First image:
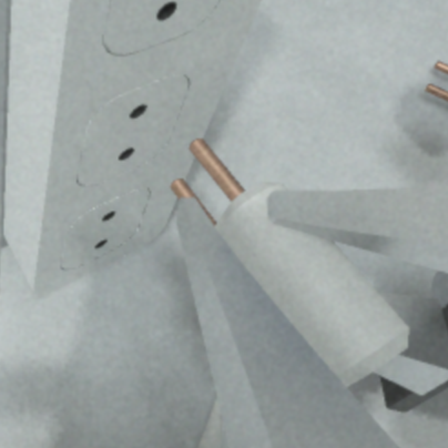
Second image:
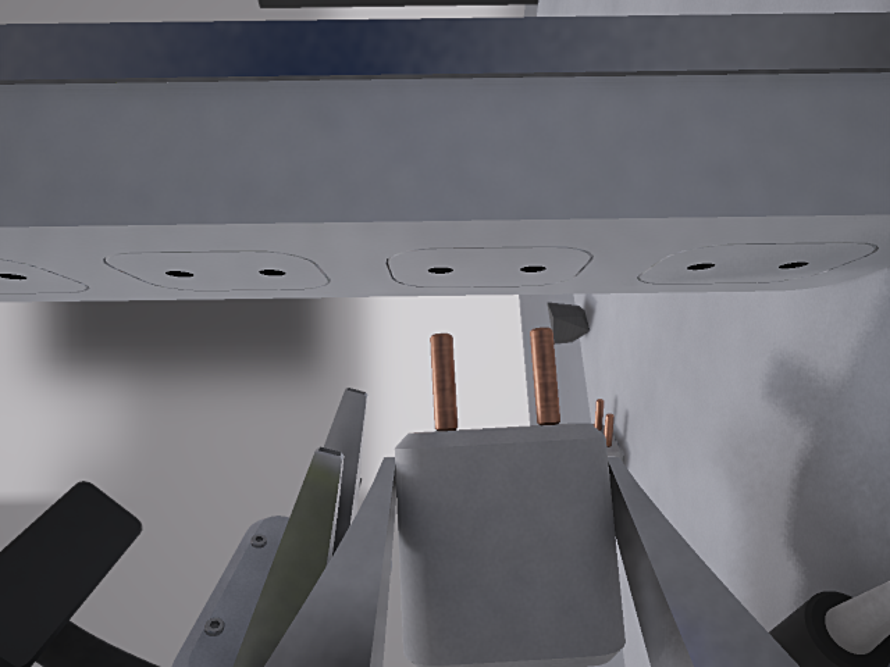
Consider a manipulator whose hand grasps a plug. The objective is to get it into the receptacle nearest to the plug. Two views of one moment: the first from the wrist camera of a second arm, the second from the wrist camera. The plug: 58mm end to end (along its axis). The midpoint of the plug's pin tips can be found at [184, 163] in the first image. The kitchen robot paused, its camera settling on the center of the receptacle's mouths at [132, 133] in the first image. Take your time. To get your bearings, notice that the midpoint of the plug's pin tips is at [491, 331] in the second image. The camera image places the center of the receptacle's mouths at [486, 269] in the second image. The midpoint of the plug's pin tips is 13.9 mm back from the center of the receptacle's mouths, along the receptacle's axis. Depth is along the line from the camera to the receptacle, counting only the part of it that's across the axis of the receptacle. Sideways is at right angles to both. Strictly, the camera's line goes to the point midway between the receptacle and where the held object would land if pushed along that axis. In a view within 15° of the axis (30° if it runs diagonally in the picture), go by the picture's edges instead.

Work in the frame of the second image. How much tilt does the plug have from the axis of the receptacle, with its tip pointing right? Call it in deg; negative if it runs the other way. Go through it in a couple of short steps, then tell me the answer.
Tip at [491, 331]
50 mm back along its center line: [510, 610]
If it were straight, that would be at [498, 610]
The difference has a component of 12.2 px right
At about 5.67 px/mm, that's 12.2 / 5.67 = 2.2 mm
Its back end leans asin(2.2 / 50) = 3° that way, so its tip points left
Answer: -3
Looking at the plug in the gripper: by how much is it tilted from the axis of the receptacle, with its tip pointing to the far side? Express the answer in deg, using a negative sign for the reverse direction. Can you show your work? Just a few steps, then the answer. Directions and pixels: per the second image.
If it were straight, the plug would be seen about 82° from end-on
It's seen about 82° from end-on
Its back end leans 82 - 82 = 0°
Answer: 0
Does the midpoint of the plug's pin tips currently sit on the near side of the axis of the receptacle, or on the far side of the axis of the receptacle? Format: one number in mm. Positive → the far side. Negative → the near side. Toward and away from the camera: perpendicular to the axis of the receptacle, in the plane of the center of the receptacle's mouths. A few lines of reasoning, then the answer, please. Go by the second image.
The second image: tip at [491, 331], receptacle at [486, 269]
The first image: tip at [184, 163], receptacle at [132, 133]
Let g be the gap along the axis, d the offset away from the second image's camera, and s the offset to the right in the second image
s ≈ 0.5 mm
In the second image it looks 11.7 mm out along the axis: 0.97 g + 0.25 d = 11.7
In the first image it looks 6.2 mm across the axis (right is positive): -0.9 d - 0.43 s = 6.2
Solving: g = 13.9 mm, d = -7.1 mm
Answer: -7.1
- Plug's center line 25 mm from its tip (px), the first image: [249, 245]
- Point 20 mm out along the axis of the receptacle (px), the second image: [489, 366]
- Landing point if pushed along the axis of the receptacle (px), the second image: [489, 260]
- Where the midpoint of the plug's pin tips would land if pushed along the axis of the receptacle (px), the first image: [153, 124]
